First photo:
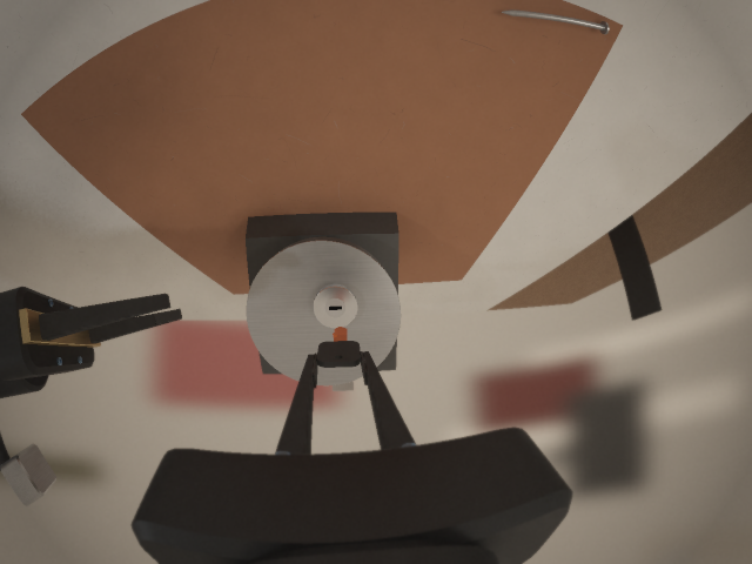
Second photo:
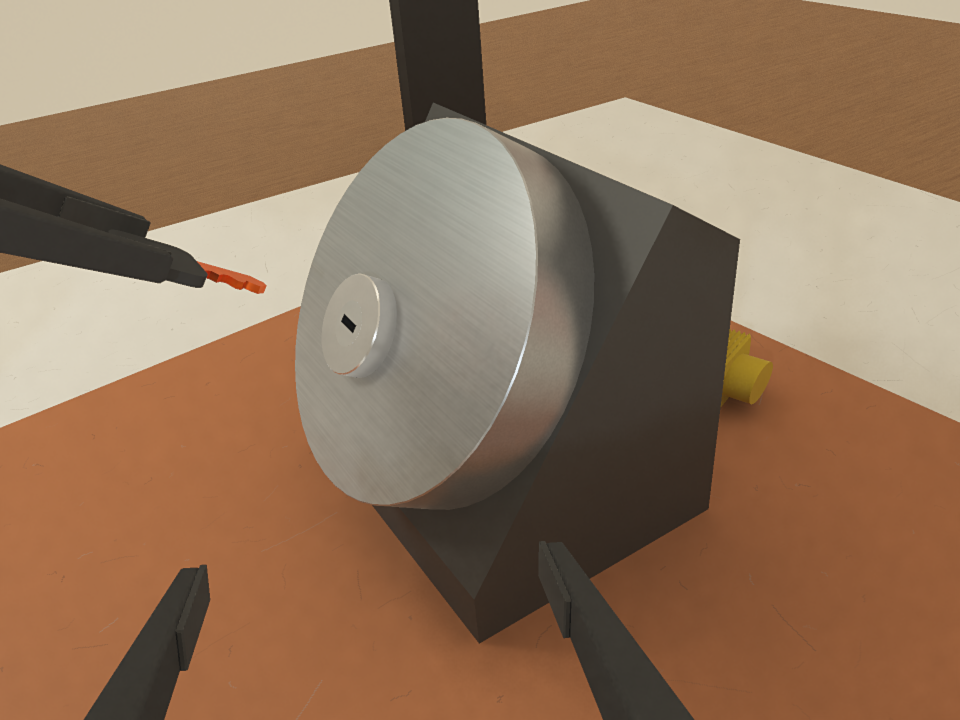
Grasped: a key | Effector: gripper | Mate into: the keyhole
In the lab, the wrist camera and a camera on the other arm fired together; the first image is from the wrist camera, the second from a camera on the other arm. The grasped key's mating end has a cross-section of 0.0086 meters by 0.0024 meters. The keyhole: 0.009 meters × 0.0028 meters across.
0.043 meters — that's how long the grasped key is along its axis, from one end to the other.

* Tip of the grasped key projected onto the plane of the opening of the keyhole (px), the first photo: (340, 312)
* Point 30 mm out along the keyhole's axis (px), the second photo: (259, 302)
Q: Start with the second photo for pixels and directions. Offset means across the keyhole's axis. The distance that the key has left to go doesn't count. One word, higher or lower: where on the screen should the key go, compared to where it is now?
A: lower
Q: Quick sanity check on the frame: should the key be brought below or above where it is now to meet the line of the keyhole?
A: Below
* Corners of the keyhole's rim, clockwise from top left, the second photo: (344, 313), (356, 325), (353, 333), (340, 321)
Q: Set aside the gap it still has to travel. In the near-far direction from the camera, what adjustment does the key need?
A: Move it nearer the camera.
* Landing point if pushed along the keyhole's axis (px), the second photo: (348, 309)
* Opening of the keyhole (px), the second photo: (348, 323)
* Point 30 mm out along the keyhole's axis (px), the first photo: (334, 324)
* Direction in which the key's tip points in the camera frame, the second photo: [0.71, 0.18, 0.68]
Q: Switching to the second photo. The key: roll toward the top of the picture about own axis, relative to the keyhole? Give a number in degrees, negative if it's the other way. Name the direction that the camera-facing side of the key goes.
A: 0.0
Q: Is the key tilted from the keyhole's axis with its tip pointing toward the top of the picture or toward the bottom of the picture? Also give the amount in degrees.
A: Down, 0.8°
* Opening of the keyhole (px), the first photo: (335, 308)
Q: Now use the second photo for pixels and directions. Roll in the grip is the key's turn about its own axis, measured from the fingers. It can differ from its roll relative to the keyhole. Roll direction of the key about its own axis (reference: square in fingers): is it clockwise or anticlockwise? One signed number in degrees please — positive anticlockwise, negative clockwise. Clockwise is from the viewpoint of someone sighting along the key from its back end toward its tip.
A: 0.0
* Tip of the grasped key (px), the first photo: (340, 328)
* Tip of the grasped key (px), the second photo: (263, 287)
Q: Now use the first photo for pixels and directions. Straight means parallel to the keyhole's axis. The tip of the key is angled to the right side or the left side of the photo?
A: It is angled to the right side.
